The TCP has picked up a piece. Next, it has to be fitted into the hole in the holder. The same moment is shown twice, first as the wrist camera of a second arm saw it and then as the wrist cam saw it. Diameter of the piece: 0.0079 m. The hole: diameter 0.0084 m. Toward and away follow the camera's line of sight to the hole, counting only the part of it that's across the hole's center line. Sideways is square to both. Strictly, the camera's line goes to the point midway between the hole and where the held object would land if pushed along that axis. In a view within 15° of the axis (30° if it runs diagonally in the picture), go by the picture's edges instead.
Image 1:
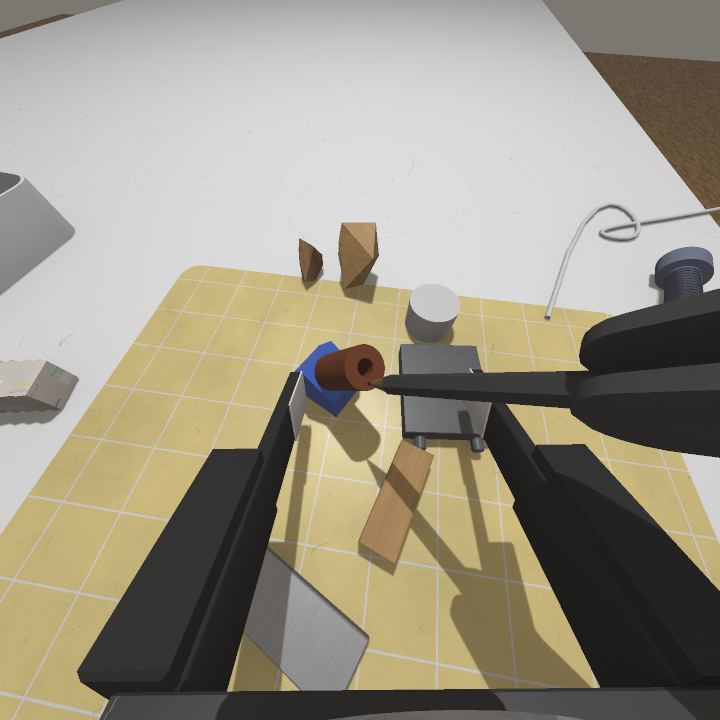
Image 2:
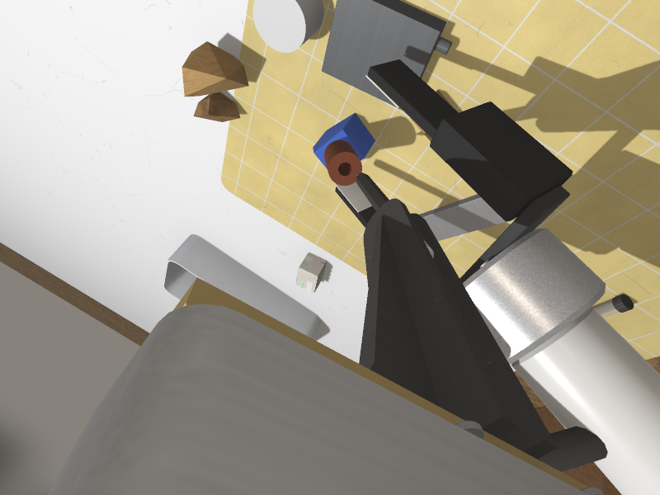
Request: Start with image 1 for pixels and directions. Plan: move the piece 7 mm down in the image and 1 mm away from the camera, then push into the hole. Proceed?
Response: Not yet. That move goes the wrong way. Tilt the piece's back end 2° up in the image, pivoting on its leading end. Move the piece 7 mm up in the image and 1 mm away from the camera. Then push it straight in.
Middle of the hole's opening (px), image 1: [365, 367]
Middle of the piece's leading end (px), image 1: [367, 383]
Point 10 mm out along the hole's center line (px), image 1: [377, 365]
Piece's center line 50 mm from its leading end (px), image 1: [465, 386]
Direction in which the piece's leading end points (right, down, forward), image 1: [-0.54, 0.07, 0.84]
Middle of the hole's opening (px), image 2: [345, 169]
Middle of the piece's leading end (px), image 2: [357, 172]
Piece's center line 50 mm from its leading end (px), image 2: [376, 197]
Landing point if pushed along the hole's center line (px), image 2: [356, 171]
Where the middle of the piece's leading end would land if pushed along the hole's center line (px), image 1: [364, 383]

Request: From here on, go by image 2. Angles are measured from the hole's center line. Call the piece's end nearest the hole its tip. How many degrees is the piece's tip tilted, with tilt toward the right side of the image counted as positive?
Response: -3°

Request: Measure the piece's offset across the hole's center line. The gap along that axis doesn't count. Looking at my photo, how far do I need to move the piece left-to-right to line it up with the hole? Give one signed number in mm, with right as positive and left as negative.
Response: -6 mm

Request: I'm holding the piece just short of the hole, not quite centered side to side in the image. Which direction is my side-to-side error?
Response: Rightward.
